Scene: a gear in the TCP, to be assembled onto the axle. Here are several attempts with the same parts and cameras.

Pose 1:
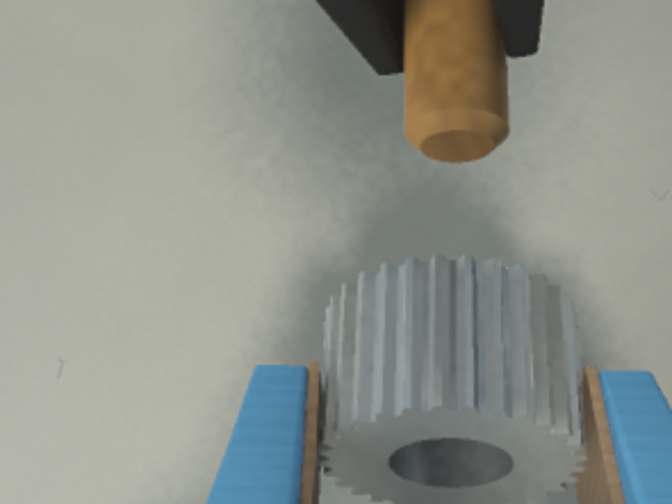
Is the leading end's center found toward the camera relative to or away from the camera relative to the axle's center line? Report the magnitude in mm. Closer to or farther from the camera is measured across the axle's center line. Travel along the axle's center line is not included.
Away, 9 mm

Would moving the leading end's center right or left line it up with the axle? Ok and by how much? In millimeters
Right, 1 mm

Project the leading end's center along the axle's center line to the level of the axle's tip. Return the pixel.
(448, 180)

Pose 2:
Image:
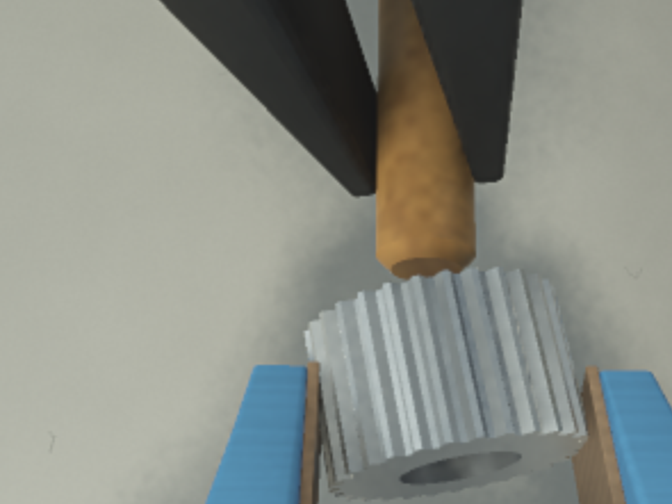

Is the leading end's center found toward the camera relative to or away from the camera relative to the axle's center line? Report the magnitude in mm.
Toward, 4 mm

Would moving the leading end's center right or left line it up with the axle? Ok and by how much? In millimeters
0 mm

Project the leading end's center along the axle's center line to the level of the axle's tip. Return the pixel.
(428, 257)

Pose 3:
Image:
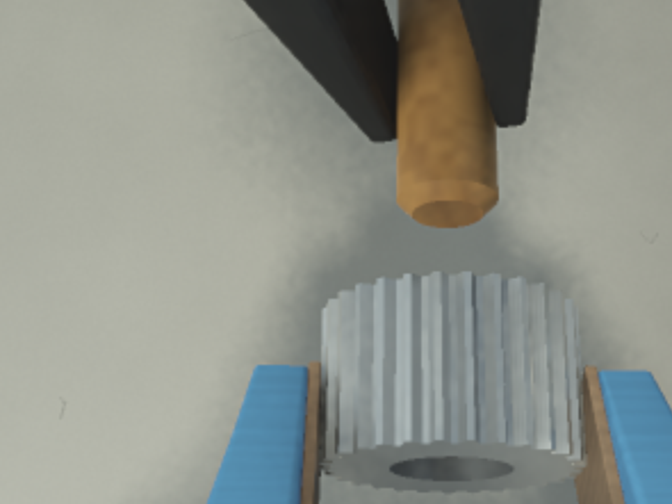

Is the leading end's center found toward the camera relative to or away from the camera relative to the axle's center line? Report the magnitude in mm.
0 mm

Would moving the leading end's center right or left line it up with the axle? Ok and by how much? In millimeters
0 mm

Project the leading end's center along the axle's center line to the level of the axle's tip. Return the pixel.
(447, 214)

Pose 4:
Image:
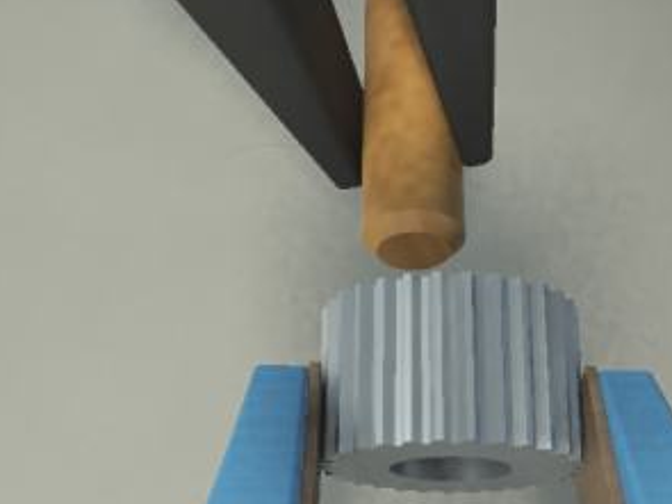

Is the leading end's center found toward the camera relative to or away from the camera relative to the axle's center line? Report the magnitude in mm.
Away, 3 mm

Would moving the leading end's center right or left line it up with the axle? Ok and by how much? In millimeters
Left, 4 mm

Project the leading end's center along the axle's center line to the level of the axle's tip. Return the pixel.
(447, 267)

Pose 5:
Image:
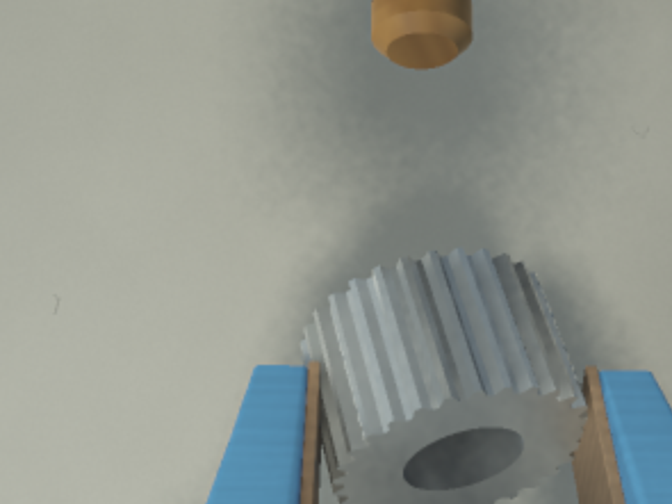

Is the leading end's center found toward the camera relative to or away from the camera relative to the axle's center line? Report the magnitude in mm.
Away, 9 mm

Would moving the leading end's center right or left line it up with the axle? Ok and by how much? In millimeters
0 mm

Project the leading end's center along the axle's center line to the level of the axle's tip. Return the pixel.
(420, 91)

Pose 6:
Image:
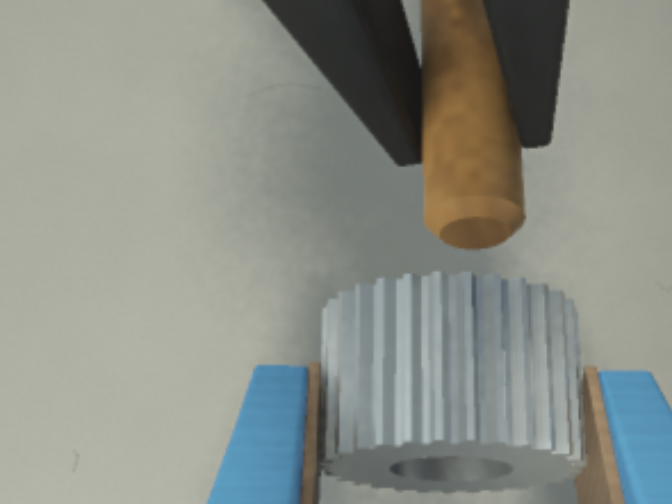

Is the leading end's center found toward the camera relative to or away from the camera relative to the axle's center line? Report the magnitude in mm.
0 mm

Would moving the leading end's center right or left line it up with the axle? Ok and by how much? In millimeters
Right, 3 mm

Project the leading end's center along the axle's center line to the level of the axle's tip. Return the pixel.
(447, 232)

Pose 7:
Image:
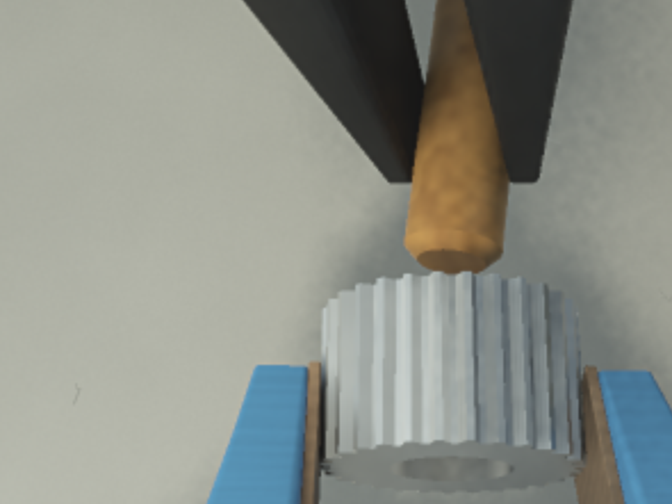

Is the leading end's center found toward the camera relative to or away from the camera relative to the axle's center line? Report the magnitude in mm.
Toward, 6 mm

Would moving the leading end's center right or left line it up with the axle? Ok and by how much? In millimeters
0 mm

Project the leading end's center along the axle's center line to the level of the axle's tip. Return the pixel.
(457, 245)
